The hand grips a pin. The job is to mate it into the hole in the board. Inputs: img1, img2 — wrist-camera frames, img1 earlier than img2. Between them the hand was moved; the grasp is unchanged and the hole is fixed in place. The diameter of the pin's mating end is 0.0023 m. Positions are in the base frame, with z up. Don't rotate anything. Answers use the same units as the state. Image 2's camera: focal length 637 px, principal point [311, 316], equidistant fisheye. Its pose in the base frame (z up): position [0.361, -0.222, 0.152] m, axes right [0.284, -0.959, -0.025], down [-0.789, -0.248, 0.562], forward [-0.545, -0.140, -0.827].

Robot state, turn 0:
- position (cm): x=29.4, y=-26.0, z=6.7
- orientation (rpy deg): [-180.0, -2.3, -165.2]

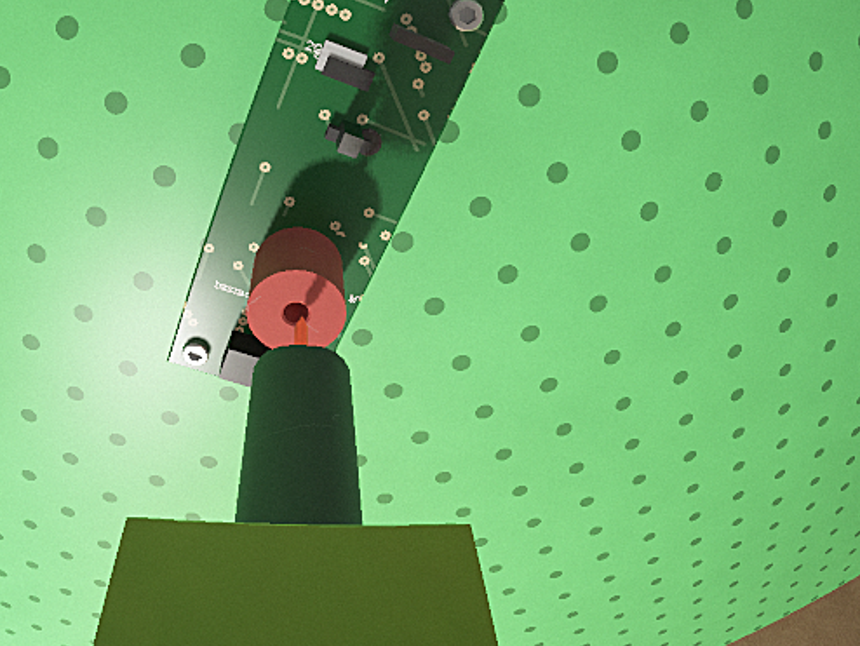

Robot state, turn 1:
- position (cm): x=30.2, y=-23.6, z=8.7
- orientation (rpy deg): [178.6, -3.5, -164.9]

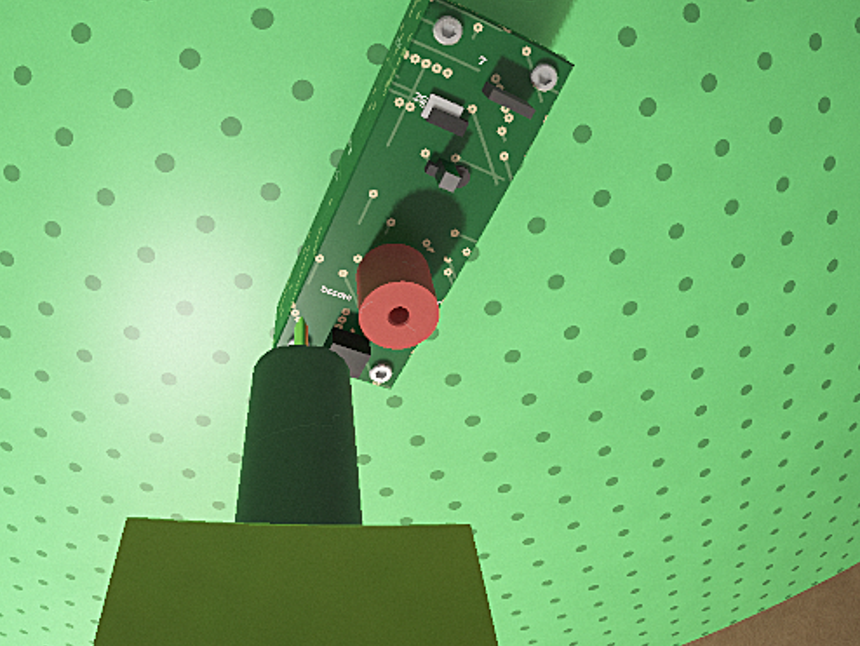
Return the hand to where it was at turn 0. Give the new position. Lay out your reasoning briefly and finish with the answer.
Now at x=30.2, y=-23.6, z=8.7
Move by x=-0.8, y=-2.4, z=-2.0
x: 30.2 - 0.8 = 29.4
y: -23.6 - 2.4 = -26.0
z: 8.7 - 2.0 = 6.7
So: x=29.4, y=-26.0, z=6.7
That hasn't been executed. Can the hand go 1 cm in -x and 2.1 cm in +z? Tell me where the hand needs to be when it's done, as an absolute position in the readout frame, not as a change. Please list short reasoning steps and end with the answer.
Now at x=30.2, y=-23.6, z=8.7
Move by x=-1.0, y=0.0, z=2.1
x: 30.2 - 1.0 = 29.2
y: -23.6 + 0.0 = -23.6
z: 8.7 + 2.1 = 10.8
So: x=29.2, y=-23.6, z=10.8
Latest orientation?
[178.6, -3.5, -164.9]
